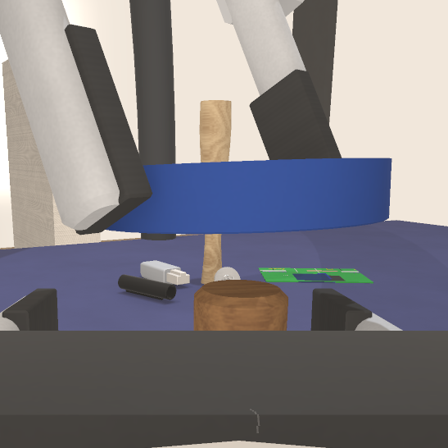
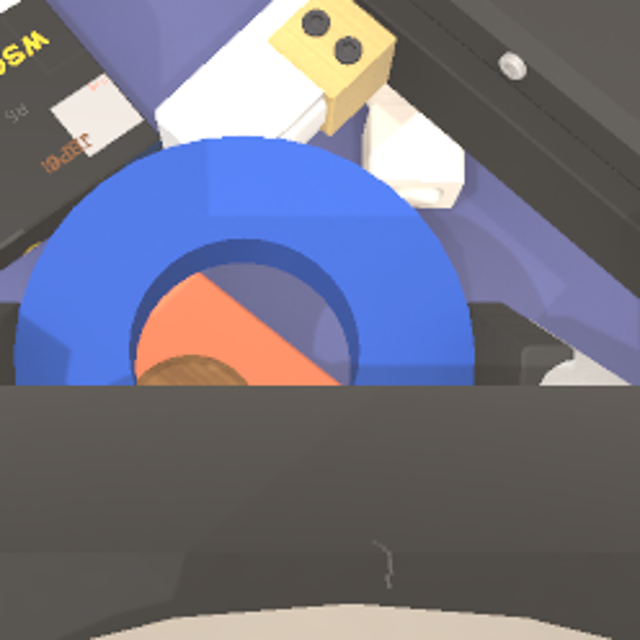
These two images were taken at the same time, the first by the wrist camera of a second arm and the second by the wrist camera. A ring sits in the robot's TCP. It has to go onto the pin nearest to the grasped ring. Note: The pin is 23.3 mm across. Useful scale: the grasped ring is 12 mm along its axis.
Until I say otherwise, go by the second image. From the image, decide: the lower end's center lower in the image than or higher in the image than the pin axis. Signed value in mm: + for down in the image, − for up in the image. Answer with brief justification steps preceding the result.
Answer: Lower end at x=242, y=365, pin at x=190, y=419
Gap along the axis ≈ 17.9 mm
Pushed straight on, it lands at x=241, y=393
Its miss has a component of 26.3 px up in the image
Scale that way ≈ 5.94 px/mm
Offset = 26.3 / 5.94 = 4.4 mm
=> -4.4
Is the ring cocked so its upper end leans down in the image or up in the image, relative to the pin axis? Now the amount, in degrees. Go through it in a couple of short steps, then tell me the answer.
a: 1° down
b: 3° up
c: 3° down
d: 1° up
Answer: Lower end at x=242, y=365
10 mm back along its center line: x=244, y=350
If it were straight, that would be at x=244, y=346
The difference has a component of 3.7 px down in the image
At about 6.83 px/mm, that's 3.7 / 6.83 = 0.5 mm
Its upper end leans asin(0.5 / 10) = 3° that way, so its lower end points up in the image
=> c
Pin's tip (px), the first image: x=241, y=288
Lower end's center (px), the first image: x=236, y=219
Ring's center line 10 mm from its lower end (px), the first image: x=235, y=173
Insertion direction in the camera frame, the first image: [0.00, 0.97, 0.25]
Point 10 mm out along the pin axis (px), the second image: x=188, y=406
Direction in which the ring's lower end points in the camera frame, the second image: [0.00, 0.25, 0.97]
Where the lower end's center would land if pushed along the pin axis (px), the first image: x=233, y=297
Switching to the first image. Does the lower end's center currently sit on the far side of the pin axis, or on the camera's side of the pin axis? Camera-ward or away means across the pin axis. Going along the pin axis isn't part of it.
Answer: Camera's side
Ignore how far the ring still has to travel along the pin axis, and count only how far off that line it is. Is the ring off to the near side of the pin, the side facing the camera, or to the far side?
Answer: near
